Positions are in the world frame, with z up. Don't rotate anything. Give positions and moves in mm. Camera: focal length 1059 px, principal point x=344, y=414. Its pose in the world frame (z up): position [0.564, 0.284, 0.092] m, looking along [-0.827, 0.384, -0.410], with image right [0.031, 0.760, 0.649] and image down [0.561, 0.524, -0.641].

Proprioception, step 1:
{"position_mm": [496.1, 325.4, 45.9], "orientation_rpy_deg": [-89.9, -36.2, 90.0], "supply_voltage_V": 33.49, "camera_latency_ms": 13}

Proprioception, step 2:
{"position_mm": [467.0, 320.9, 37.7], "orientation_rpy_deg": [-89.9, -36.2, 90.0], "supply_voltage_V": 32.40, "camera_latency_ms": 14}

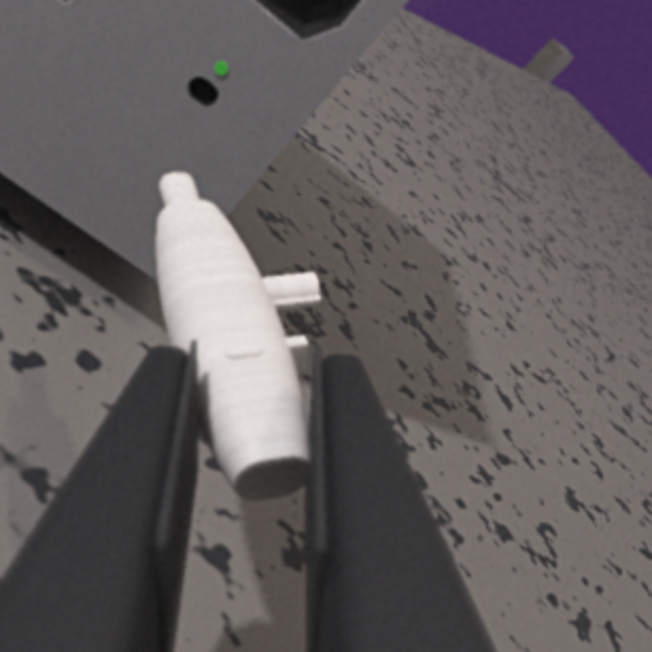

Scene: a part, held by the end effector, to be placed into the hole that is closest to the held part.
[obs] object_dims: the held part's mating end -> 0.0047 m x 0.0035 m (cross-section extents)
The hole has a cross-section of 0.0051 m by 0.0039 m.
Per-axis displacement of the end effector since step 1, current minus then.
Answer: [-29.1, -4.5, -8.2]

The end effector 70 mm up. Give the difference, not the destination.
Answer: [0.0, 0.0, 70.0]

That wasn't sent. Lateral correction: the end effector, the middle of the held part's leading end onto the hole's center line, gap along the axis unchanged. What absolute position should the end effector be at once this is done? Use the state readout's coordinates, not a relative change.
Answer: [467.0, 319.6, 42.1]
